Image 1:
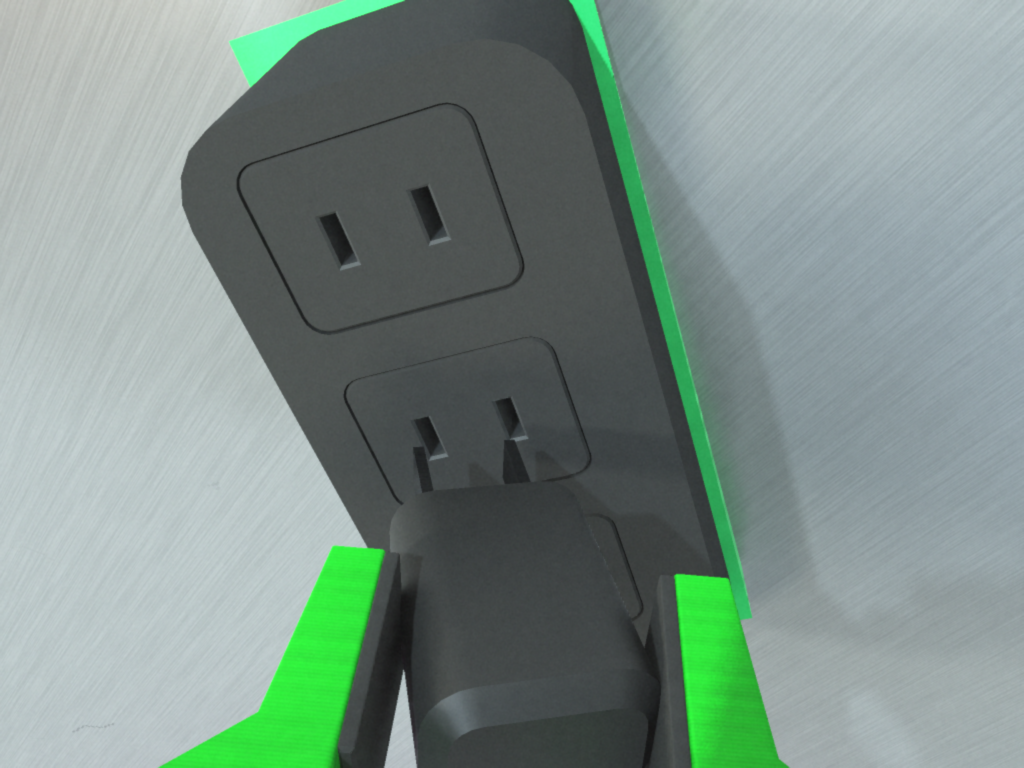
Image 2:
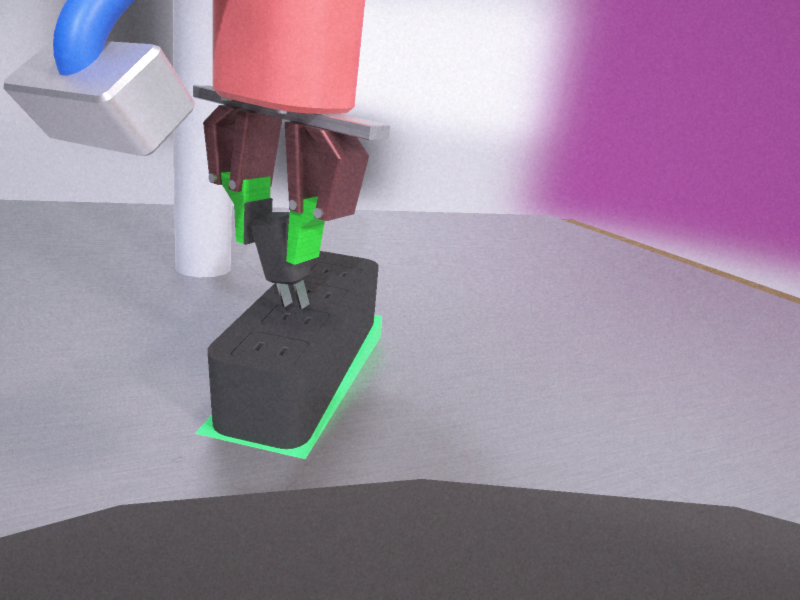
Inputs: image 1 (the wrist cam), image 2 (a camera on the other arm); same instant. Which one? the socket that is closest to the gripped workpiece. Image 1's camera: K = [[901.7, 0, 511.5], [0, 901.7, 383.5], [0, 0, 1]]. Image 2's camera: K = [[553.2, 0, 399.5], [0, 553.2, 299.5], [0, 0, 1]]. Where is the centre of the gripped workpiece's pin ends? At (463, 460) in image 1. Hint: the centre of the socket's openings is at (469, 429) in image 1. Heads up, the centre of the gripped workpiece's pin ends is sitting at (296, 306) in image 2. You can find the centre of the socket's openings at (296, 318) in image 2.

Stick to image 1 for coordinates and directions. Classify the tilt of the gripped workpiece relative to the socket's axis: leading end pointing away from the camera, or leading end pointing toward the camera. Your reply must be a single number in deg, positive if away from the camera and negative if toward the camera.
+7
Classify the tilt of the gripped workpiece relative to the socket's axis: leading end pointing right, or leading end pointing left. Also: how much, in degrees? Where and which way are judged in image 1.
Left, 14 degrees
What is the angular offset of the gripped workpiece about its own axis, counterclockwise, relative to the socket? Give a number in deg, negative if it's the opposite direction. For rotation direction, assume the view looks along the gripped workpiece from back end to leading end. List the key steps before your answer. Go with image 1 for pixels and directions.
Across its leading end, its midline runs from (413, 464) to (513, 456)
Matched to the socket, that would run from (416, 479) to (510, 442)
So it's rolled about 21° clockwise
Answer: -21
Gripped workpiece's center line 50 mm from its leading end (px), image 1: (546, 756)
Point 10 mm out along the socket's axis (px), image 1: (462, 472)
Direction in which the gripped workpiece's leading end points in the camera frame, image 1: [-0.20, -0.48, 0.86]
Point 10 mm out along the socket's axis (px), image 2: (296, 302)
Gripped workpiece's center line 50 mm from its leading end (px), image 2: (272, 217)
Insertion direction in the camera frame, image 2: [-0.10, 0.89, 0.44]
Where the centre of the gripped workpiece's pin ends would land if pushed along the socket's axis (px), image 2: (296, 318)
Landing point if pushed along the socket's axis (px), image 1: (469, 428)
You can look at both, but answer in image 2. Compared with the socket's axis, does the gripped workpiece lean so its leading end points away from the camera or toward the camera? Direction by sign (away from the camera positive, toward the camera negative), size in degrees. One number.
-6
